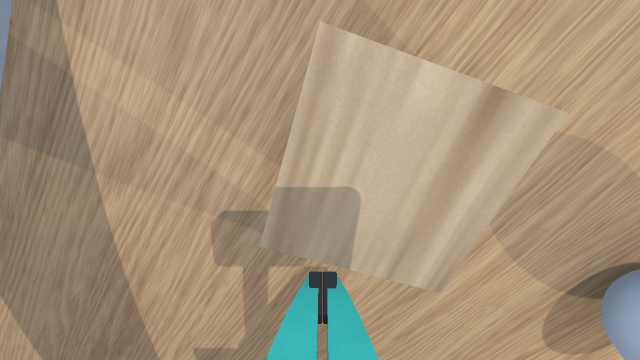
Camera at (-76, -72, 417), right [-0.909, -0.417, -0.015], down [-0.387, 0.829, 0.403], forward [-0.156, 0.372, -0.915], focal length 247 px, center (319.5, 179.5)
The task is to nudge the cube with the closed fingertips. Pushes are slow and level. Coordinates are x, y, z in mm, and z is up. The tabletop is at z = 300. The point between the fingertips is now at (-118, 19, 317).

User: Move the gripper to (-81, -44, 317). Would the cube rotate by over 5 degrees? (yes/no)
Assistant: yes

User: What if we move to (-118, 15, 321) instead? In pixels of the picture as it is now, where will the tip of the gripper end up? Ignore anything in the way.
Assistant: (326, 275)

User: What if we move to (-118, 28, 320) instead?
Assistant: (316, 291)
